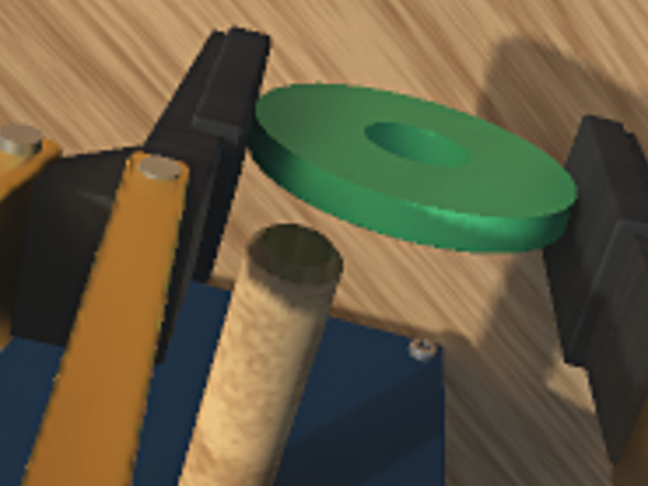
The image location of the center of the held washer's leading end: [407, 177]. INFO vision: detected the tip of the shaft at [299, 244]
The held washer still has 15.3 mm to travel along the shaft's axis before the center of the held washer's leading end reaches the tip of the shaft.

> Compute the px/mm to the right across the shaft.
6.6
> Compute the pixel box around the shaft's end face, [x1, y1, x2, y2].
[263, 223, 334, 266]
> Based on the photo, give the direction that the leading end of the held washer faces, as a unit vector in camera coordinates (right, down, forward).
[-0.26, 0.92, 0.30]
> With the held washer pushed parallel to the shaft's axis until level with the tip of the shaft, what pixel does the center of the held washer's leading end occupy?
[379, 261]
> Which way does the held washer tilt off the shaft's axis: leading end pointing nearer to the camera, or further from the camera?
nearer
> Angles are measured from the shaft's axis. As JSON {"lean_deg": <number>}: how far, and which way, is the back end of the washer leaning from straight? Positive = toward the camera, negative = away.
{"lean_deg": -7.8}
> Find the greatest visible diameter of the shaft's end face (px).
74 px
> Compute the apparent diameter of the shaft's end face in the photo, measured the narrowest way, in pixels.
39 px
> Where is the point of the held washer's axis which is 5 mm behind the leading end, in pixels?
[416, 147]
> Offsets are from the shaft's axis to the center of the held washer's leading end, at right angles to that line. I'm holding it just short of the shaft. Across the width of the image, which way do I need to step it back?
To the left.
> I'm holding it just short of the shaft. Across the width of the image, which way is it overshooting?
To the right.
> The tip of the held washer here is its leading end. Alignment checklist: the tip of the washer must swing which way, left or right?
left
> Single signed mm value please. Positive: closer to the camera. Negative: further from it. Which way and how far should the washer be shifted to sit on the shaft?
2.3
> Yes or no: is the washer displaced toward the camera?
No
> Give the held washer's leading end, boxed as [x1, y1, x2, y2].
[246, 114, 565, 254]
